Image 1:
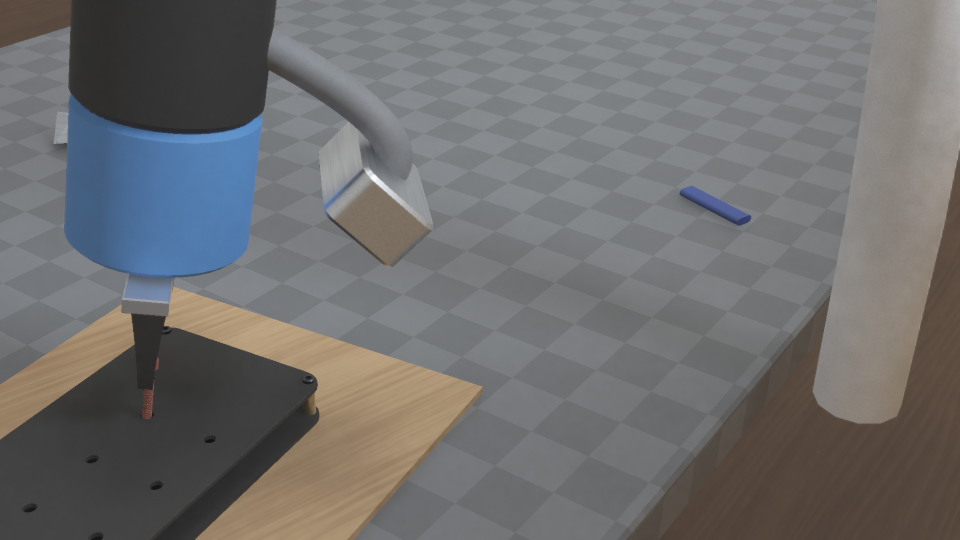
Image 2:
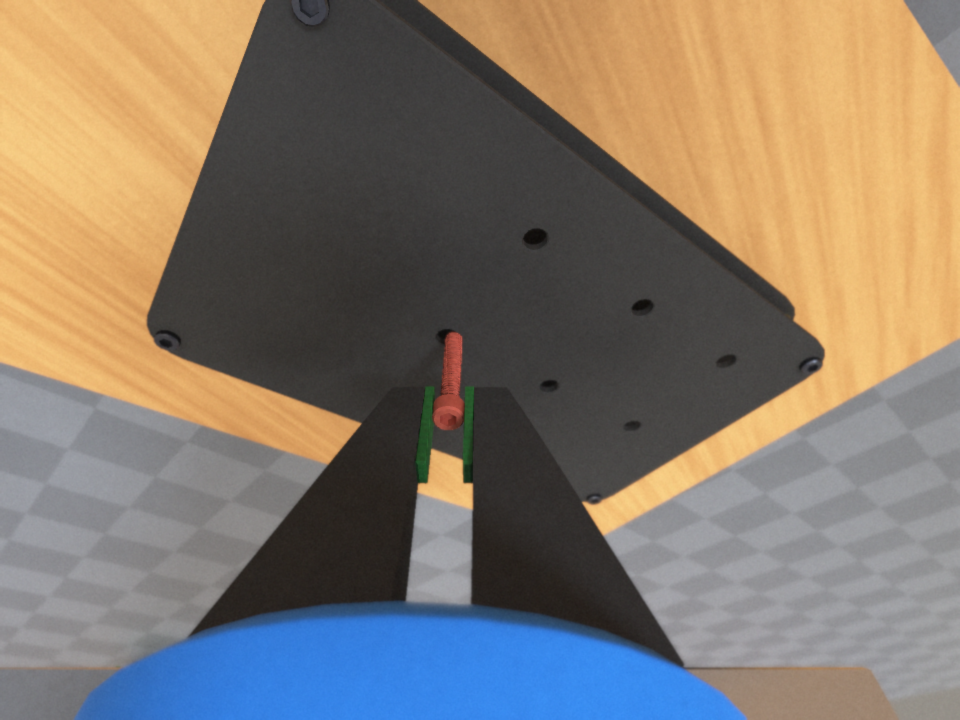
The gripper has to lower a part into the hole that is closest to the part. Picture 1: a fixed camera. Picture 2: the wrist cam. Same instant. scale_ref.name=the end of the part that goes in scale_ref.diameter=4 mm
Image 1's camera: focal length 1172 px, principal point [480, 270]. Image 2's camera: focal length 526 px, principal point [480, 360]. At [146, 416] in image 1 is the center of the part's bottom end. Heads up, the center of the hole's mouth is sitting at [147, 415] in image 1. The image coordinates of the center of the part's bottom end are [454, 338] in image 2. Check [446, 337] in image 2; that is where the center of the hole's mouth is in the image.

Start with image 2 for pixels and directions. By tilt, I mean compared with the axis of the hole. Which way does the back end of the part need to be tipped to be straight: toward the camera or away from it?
The back end needs to be tipped away from the camera.
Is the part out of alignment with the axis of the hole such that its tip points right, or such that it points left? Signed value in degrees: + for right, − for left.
3
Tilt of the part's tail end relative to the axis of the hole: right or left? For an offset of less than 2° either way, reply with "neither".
left
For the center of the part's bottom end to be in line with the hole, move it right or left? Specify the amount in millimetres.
1.7 mm left
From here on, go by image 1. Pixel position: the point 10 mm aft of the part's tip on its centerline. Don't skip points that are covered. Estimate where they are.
[148, 396]
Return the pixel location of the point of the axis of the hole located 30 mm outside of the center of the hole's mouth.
[138, 354]
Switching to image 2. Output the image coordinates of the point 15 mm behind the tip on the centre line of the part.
[451, 378]
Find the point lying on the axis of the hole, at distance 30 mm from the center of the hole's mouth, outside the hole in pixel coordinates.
[447, 443]
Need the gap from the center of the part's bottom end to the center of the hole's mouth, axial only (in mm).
0.5
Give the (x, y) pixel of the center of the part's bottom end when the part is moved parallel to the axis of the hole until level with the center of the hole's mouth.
[454, 337]
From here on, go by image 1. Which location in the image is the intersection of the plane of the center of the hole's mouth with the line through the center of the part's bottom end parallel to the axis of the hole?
[146, 417]
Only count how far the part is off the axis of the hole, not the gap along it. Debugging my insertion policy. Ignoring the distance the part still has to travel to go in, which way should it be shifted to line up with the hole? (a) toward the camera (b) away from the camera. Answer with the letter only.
b
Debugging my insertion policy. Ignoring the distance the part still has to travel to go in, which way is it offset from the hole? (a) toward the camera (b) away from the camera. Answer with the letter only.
a
